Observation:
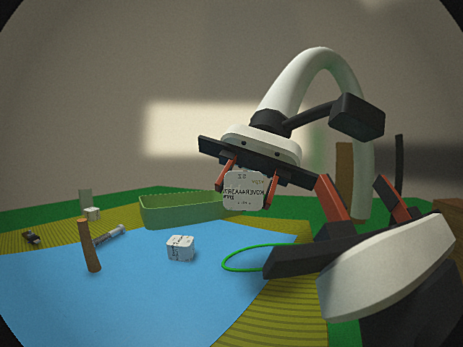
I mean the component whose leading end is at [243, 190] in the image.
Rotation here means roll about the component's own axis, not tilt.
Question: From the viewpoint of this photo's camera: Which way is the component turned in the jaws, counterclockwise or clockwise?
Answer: counterclockwise
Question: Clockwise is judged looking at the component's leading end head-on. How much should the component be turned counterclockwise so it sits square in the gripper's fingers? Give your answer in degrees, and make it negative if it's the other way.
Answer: -18.9
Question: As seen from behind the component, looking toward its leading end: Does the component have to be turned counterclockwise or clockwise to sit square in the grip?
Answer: counterclockwise
